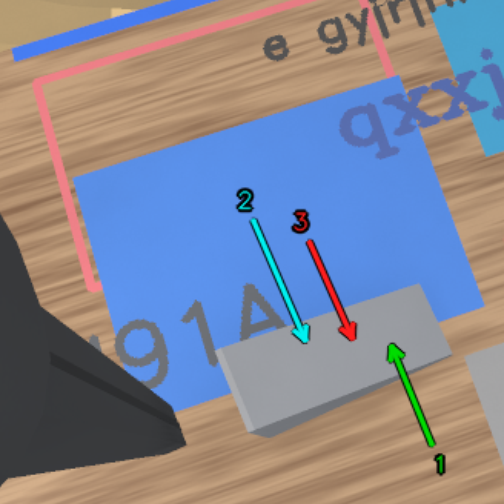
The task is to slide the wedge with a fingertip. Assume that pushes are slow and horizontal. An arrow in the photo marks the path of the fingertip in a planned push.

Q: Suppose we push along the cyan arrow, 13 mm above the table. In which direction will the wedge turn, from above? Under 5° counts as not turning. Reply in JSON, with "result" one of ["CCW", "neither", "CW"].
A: {"result": "neither"}
